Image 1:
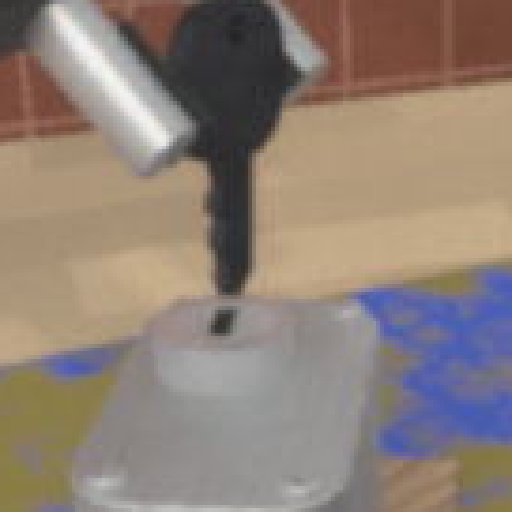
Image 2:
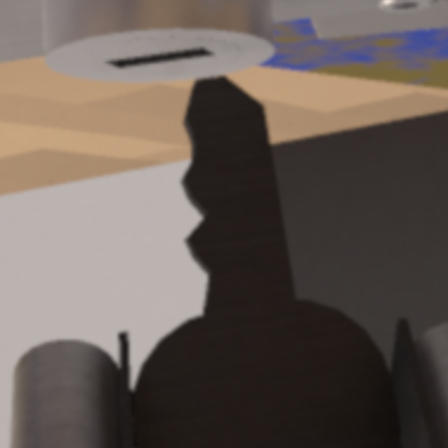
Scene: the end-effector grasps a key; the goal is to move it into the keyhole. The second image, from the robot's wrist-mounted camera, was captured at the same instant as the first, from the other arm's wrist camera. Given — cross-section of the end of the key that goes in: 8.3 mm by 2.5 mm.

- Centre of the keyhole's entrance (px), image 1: (223, 322)
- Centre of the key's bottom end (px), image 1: (229, 294)
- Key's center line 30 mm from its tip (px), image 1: (227, 79)
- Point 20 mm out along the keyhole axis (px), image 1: (214, 185)
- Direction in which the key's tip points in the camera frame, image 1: [0.01, 0.92, 0.40]
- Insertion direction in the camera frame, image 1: [0.06, 0.87, 0.49]
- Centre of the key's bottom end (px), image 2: (208, 80)
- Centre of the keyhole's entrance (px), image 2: (159, 57)
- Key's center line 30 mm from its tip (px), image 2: (266, 434)
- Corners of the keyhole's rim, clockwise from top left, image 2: (103, 60), (202, 46), (216, 54), (119, 67)
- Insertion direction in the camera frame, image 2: [-0.05, -1.00, 0.03]
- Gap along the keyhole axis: 2 mm
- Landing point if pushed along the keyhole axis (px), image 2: (206, 52)
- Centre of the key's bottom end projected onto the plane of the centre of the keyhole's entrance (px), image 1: (230, 309)
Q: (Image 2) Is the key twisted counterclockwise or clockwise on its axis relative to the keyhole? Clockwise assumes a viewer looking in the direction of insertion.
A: Clockwise
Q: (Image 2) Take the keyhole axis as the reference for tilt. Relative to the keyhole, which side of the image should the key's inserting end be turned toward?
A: Right
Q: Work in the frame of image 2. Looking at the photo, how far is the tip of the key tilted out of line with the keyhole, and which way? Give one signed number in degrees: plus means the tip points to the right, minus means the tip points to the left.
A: -6°
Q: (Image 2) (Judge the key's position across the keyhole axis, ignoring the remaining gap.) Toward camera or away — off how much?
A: 1 mm toward the camera.
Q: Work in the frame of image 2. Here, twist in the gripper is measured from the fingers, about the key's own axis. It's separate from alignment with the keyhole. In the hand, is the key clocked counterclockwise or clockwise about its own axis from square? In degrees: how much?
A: Clockwise, 4°
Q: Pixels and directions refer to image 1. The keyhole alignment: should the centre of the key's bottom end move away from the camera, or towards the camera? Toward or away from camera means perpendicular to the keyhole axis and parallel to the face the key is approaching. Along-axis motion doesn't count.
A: Towards
